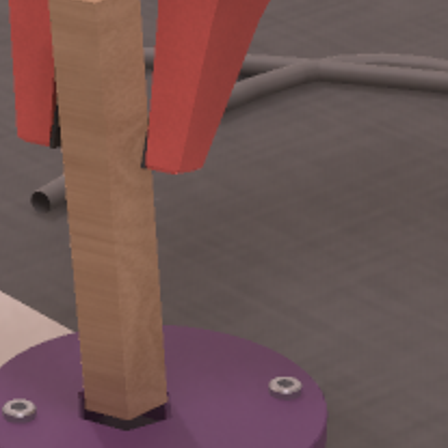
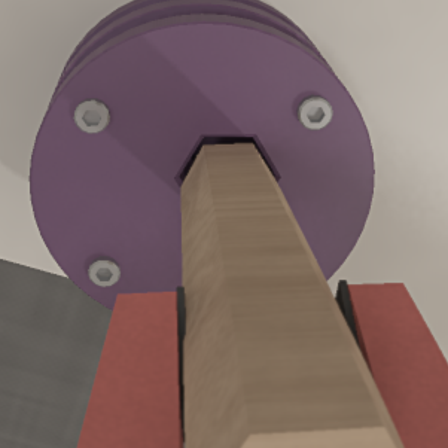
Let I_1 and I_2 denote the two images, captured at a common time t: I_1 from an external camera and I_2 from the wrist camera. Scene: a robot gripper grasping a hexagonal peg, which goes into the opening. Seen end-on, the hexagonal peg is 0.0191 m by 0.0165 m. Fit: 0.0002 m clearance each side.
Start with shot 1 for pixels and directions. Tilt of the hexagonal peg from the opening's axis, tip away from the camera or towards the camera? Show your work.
If it were straight, the hexagonal peg would be seen about 61° from end-on
It's seen about 51° from end-on
Its tail end leans 61 - 51 = 10° towards the camera, so its tip points away from the camera
Answer: away
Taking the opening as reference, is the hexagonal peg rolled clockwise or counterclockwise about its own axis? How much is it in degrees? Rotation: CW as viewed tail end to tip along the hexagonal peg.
2° counterclockwise
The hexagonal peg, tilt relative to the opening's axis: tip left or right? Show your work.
Tip at (125, 390)
50 mm back along its center line: (109, 191)
If it were straight, that would be at (128, 167)
The difference has a component of 19.3 px left
At about 5.17 px/mm, that's 19.3 / 5.17 = 3.7 mm
Its tail end leans asin(3.7 / 50) = 4° that way, so its tip points right
Answer: right
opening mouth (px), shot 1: (124, 405)
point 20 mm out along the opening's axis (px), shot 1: (126, 318)
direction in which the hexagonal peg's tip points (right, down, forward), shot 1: [0.09, 0.79, 0.61]
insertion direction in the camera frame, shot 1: [0.00, 0.89, 0.47]
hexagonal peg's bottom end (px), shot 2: (229, 185)
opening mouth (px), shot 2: (227, 177)
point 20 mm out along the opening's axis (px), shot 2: (236, 225)
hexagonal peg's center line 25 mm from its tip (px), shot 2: (239, 223)
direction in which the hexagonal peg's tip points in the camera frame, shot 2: [0.01, -0.45, 0.89]
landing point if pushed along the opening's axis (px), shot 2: (227, 178)
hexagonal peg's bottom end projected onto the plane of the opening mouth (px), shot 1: (124, 404)
